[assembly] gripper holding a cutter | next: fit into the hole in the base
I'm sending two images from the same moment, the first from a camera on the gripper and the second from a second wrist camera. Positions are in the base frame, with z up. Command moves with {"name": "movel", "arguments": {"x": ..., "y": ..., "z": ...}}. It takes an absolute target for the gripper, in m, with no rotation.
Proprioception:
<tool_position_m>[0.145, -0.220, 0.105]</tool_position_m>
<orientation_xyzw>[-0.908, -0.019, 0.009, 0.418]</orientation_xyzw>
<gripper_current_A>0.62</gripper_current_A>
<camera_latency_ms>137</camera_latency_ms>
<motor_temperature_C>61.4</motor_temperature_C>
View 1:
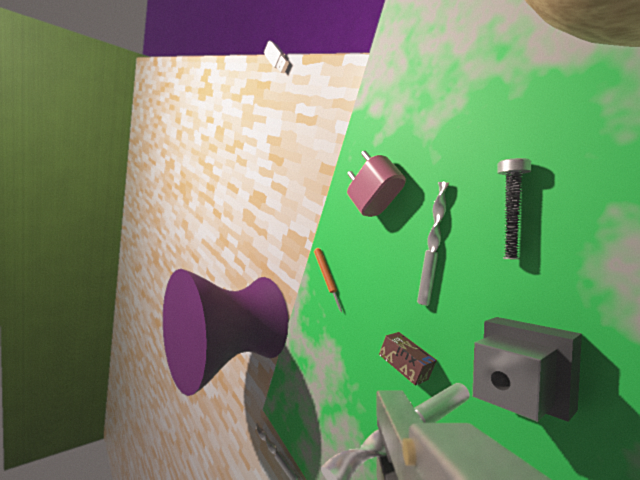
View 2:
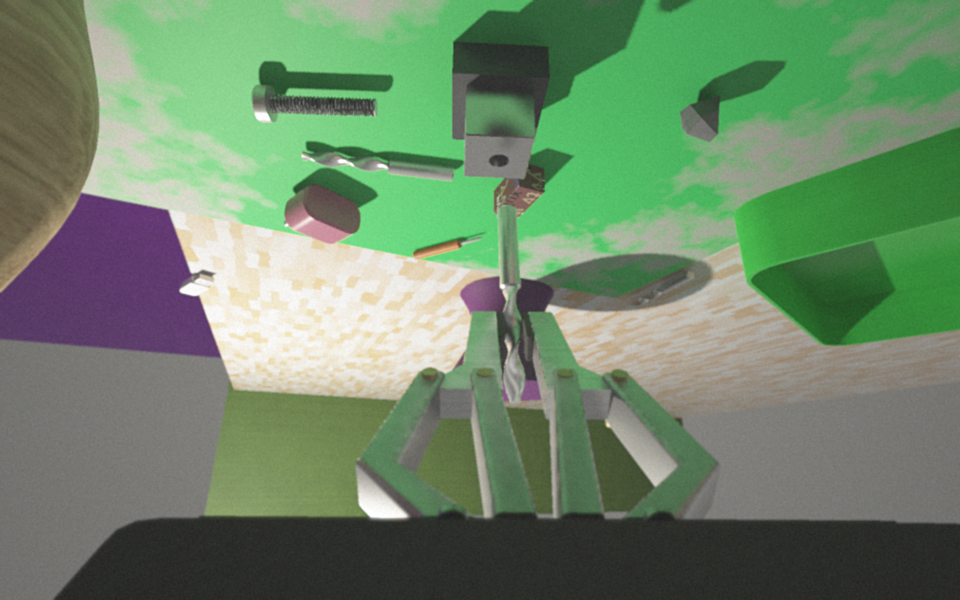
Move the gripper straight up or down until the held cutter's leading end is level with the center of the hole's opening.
{"name": "movel", "arguments": {"x": 0.145, "y": -0.220, "z": 0.089}}

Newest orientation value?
[-0.908, -0.019, 0.009, 0.418]
